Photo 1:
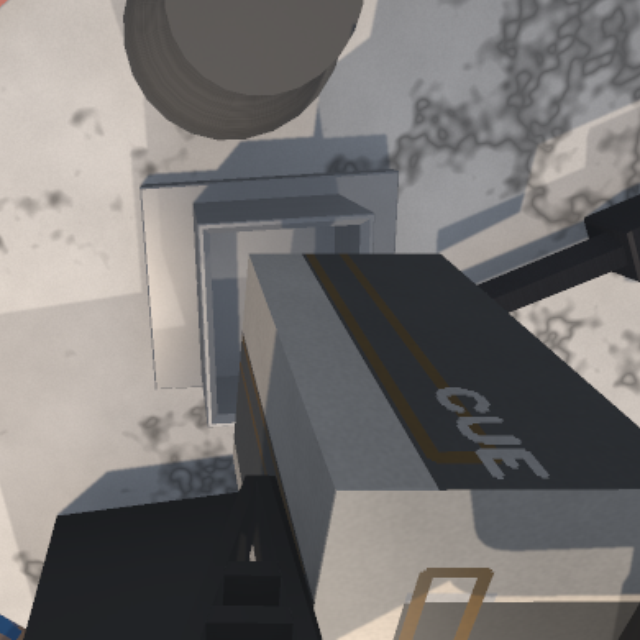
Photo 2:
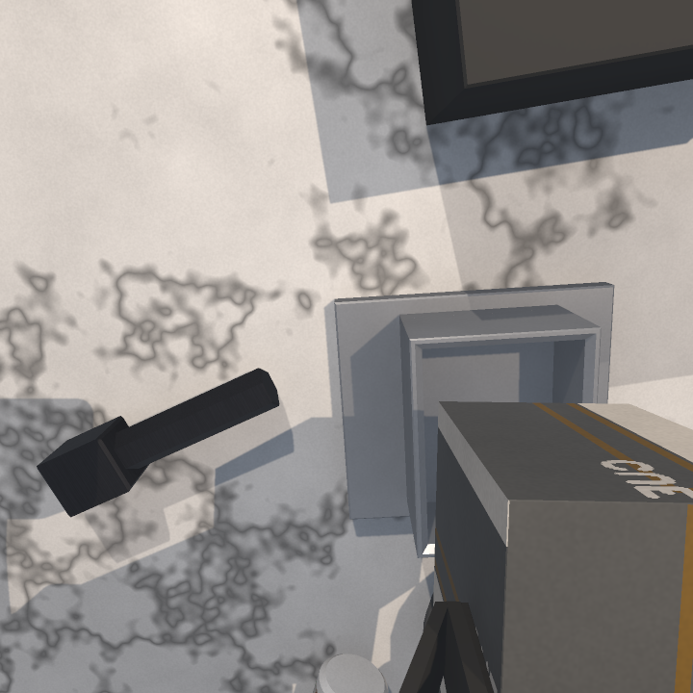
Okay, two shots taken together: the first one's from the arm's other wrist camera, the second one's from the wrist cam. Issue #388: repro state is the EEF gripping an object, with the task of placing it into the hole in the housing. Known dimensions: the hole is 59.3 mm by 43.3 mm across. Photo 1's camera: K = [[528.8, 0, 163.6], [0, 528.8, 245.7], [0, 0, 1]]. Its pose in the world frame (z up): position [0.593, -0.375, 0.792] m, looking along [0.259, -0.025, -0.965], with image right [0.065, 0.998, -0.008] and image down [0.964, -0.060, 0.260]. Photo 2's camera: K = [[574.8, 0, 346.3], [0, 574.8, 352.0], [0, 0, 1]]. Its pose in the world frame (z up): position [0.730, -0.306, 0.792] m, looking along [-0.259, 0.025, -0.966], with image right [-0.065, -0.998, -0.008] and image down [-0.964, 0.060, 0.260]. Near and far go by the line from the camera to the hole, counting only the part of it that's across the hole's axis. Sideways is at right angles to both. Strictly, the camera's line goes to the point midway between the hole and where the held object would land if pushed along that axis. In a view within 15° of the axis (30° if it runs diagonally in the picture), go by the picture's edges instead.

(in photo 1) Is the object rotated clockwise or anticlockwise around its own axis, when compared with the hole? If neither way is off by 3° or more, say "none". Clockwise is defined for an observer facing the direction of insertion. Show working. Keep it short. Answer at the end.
Across its leading end, its midline runs from (239, 363) to (413, 362)
Matched to the hole, that would run from (239, 368) to (414, 357)
So it's rolled about 4° clockwise
Answer: Clockwise
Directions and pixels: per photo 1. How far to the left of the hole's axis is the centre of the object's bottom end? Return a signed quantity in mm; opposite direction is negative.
-4.5
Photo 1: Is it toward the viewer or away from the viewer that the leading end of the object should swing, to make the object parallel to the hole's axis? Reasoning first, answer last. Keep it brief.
If it were straight, the object would be seen about 32° from end-on
It's seen about 40° from end-on
Its tail end leans 40 - 32 = 8° away from the viewer, so its leading end points toward the viewer
Answer: Away
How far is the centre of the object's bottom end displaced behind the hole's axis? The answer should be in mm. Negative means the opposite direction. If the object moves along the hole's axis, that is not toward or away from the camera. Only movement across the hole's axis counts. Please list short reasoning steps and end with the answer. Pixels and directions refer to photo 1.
Photo 1: leading end at (326, 363), hole at (286, 327)
Photo 2: leading end at (528, 529), hole at (504, 450)
Let g be the gap along the axis, d the offset away from photo 1's camera, and s the offset to the right in photo 1
s ≈ 4.5 mm
In photo 1 it looks 11.6 mm out along the axis: 0.45 g + 0.89 d - 0.03 s = 11.6
In photo 2 it looks 17.5 mm out along the axis: 0.48 g - 0.88 d - 0.02 s = 17.5
Solving: g = 31.6 mm, d = -2.8 mm
Answer: -2.8
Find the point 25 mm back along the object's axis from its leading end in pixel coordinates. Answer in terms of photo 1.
(364, 441)
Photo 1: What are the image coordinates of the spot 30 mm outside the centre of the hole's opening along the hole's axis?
(313, 377)
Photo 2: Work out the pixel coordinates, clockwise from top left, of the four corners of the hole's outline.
(422, 351), (588, 341), (579, 540), (428, 548)
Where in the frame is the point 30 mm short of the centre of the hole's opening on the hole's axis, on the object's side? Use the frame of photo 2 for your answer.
(538, 506)
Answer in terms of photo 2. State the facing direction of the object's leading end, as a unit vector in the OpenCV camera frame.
[0.03, -0.10, 0.99]
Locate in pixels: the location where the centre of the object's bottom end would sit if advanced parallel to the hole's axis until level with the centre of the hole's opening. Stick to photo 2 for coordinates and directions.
(494, 465)
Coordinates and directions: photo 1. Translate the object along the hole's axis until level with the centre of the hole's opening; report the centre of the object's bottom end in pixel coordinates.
(296, 312)
